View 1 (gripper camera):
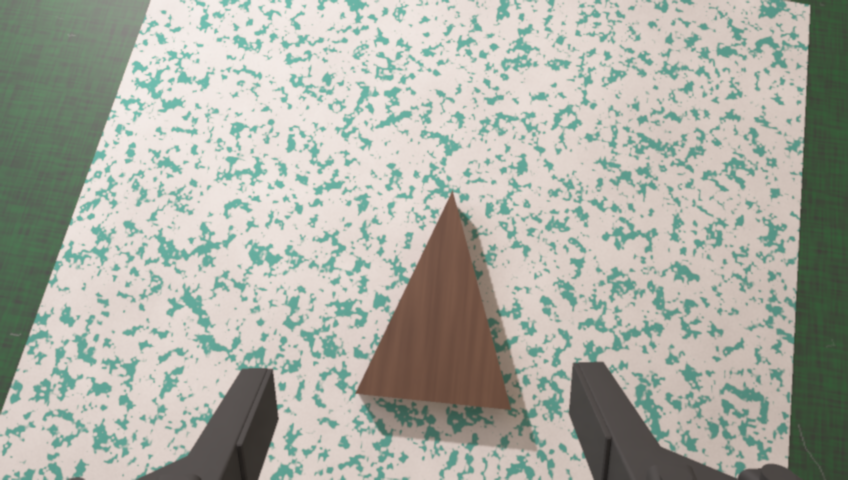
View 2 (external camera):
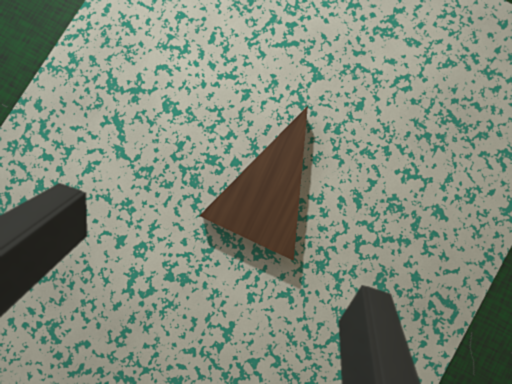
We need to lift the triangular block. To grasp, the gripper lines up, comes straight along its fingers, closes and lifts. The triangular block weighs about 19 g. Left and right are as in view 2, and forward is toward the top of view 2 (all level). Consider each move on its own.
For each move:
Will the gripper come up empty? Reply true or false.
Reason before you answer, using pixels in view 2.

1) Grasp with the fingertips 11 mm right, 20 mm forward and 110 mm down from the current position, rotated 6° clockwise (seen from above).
Open fingertips: [213, 175] and [309, 219]
Their height above the table: 11 mm
Way in: clear.
The fingers overlap it by 7 mm from their tips.
Width at the pads: 47 mm
Once gripped, the pads press on it about 25° from head-on.
Weight: about 19 g
Center of mass: [266, 193]
The pads can hold that.
Answer: false

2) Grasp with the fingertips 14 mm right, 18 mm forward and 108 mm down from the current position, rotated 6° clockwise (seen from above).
Open fingertips: [217, 178] and [314, 222]
Their height above the table: 12 mm
Way in: clear.
The fingers overlap it by 5 mm from their tips.
Width at the pads: 47 mm
Once gripped, the pads press on it about 25° from head-on.
Weight: about 19 g
Center of mass: [266, 193]
The pads can hold that.
Answer: false

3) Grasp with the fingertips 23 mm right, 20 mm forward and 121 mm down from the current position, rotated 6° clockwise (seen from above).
Open fingertips: [234, 177] and [325, 218]
Their height above the table: 0 mm
Way in: a finger hits the triangular block at [218, 199].
Answer: true

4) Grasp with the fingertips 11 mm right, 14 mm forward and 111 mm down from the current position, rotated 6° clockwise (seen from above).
Open fingertips: [212, 185] and [308, 229]
Their height above the table: 10 mm
Way in: clear.
The fingers overlap it by 8 mm from their tips.
Width at the pads: 51 mm
Once gripped, the pads press on it about 25° from head-on.
Weight: about 19 g
Center of mass: [266, 193]
The pads can hold that.
Answer: false

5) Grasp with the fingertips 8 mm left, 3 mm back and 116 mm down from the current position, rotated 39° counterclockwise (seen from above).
Open fingertips: [180, 255] and [277, 219]
Their height above the table: 5 mm
Way in: a finger hits the triangular block at [295, 237].
Answer: true

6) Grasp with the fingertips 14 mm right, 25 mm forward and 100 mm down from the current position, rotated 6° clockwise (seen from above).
Open fingertips: [216, 164] and [318, 211]
Their height above the table: 21 mm
Way in: clear.
Between the pads: nothing. They close 5 mm short of it.
Answer: true
